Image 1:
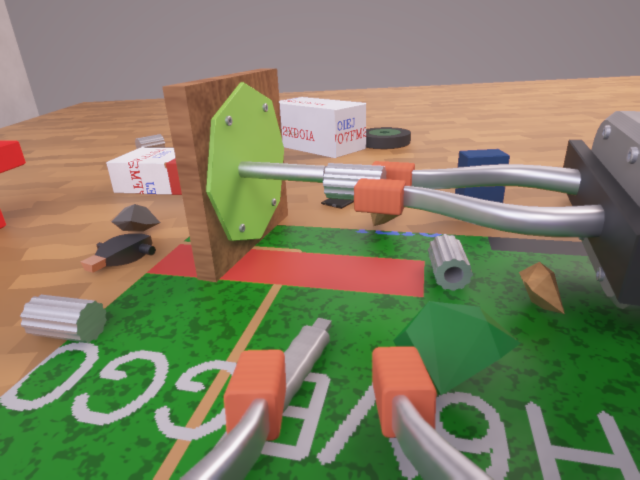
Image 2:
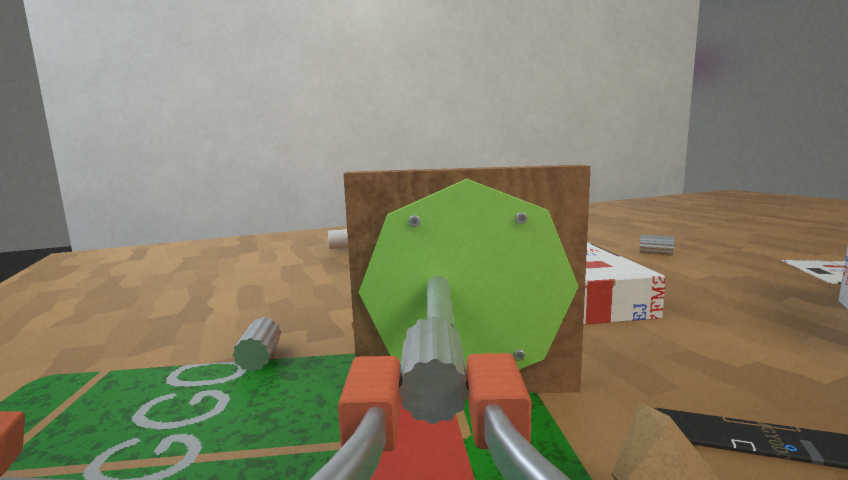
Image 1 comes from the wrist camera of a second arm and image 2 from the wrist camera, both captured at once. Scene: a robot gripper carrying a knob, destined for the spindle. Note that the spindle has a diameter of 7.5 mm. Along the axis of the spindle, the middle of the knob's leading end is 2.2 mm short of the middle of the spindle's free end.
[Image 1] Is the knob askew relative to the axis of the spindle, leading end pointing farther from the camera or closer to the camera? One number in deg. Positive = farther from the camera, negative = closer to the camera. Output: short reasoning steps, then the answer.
Leading end at (328, 180)
10 mm back along its center line: (351, 182)
If it were straight, that would be at (351, 182)
The difference has a component of 0.0 px farther from the camera
At about 0.6 px/mm, that's 0.0 / 0.6 = 0.0 mm
Its back end leans asin(0.0 / 10) = 0° that way
So: 0
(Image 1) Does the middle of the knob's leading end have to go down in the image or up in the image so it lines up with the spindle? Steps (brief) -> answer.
Leading end at (328, 180), spindle at (325, 174)
Gap along the axis ≈ 2.2 mm
Pushed straight on, it lands at (323, 180)
Its miss has a component of 5.8 px down in the image
Scale that way ≈ 2.34 px/mm
Offset = 5.8 / 2.34 = 2.5 mm
So: up
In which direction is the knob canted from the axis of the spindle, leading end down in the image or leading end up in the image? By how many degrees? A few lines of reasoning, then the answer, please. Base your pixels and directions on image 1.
Leading end at (328, 180)
10 mm back along its center line: (351, 182)
If it were straight, that would be at (351, 182)
The difference has a component of 0.0 px down in the image
At about 2.4 px/mm, that's 0.0 / 2.4 = 0.0 mm
Its back end leans asin(0.0 / 10) = 0° that way
So: 0 degrees
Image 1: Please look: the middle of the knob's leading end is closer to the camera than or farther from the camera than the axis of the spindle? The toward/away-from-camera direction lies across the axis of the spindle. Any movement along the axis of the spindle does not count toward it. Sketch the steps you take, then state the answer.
Image 1: leading end at (328, 180), spindle at (325, 174)
Image 2: leading end at (432, 343), spindle at (441, 333)
Let g be the gap along the axis, d the offset away from image 1's camera, and s the offset downward in image 1
s ≈ 2.5 mm
In image 1 it looks 1.6 mm out along the axis: 0.95 g + 0.31 d = 1.6
In image 2 it looks -2.5 mm across the axis (right is positive): 0.94 d - 0.35 s = -2.5
Solving: g = 2.2 mm, d = -1.7 mm
So: closer
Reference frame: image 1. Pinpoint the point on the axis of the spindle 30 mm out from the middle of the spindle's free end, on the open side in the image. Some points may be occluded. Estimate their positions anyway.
(394, 178)
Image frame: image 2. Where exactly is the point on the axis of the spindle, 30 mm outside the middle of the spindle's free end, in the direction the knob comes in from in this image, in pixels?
(446, 395)
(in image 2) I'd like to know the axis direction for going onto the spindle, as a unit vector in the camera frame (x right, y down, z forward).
[0.01, -0.21, 0.98]
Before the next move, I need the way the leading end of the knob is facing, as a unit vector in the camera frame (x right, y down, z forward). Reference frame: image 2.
[0.01, -0.21, 0.98]
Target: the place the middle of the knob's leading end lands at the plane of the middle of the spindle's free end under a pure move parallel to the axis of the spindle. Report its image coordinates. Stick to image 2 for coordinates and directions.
(432, 340)
